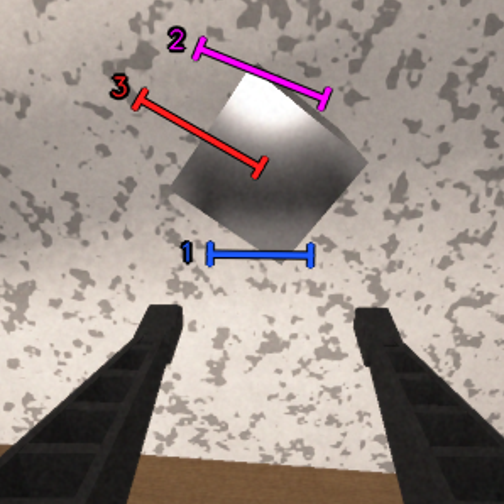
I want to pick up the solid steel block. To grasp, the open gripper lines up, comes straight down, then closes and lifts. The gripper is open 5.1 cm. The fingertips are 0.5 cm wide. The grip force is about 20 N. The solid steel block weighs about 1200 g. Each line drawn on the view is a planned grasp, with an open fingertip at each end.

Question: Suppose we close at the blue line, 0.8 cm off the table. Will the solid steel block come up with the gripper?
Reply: No.
